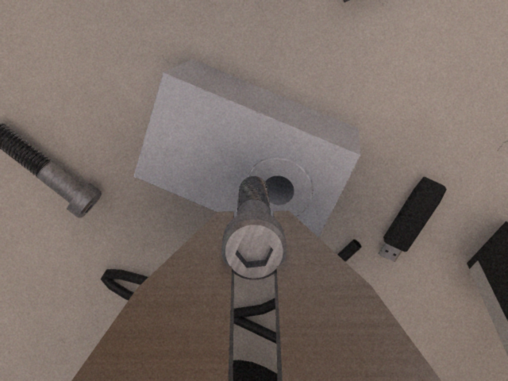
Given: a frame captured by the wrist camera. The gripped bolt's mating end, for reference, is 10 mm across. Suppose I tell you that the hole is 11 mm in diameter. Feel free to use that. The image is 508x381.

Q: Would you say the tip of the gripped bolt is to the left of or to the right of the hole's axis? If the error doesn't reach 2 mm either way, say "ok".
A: left
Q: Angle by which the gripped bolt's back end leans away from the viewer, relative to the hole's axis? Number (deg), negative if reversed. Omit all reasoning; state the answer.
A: -10
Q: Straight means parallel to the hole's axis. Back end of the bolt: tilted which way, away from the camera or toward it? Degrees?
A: Toward the camera, 10°
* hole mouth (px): [278, 190]
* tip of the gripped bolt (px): [253, 189]
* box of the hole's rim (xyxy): [262, 175, 294, 205]
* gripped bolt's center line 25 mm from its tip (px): [253, 213]
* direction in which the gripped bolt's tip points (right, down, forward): [0.00, -0.28, 0.96]
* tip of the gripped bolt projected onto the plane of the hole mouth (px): [255, 185]
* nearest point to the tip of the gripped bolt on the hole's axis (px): [276, 194]
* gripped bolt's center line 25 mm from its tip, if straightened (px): [238, 222]
